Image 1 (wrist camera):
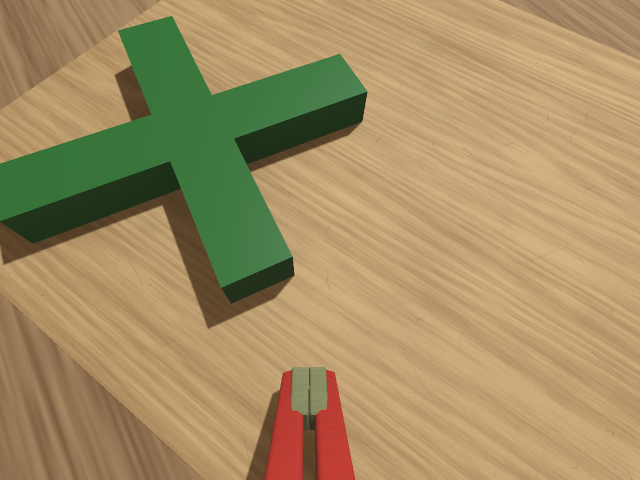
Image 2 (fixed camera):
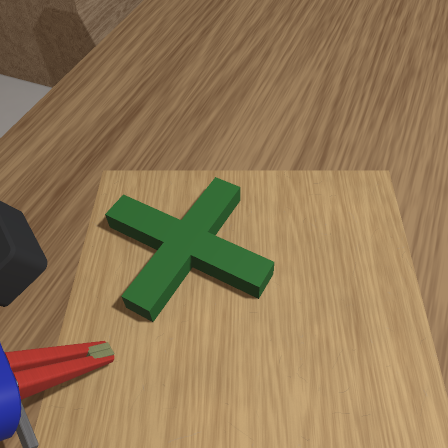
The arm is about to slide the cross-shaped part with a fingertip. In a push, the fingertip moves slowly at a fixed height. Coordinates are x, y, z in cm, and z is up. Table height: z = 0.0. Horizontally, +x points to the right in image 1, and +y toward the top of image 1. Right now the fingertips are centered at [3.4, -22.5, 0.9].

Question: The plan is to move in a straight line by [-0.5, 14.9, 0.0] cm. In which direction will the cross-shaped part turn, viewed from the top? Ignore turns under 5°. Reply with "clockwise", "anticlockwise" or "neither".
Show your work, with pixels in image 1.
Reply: The push goes from [308, 374] to [302, 72].
In image 1, it goes mostly up.
The center of mass is at [197, 141].
The push's line passes right of the center of mass.
Pushing up, right of the center of mass, turns it counterclockwise.
Answer: anticlockwise

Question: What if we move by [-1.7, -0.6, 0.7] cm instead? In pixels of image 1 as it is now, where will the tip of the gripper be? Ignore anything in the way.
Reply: [256, 389]

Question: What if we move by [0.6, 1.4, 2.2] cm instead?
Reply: [328, 318]

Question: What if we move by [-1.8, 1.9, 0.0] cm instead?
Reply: [262, 321]

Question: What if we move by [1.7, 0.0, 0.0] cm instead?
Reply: [357, 374]
